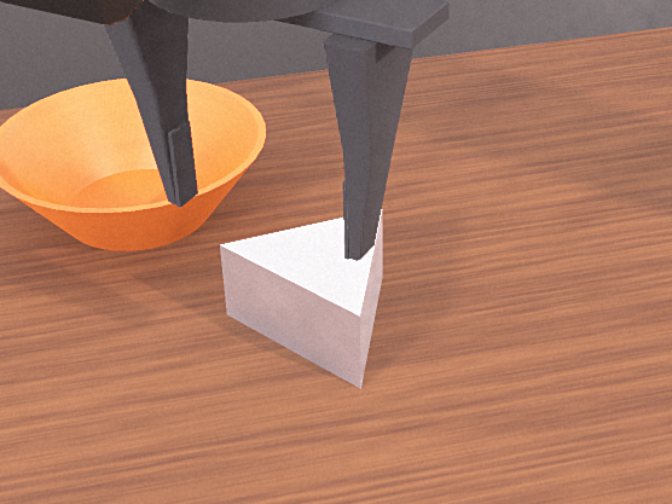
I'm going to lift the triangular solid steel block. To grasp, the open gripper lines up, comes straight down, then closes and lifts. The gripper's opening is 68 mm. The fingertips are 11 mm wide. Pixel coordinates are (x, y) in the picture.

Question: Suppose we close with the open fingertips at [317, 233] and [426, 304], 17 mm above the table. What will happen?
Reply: It slips out of the fingers as they lift.
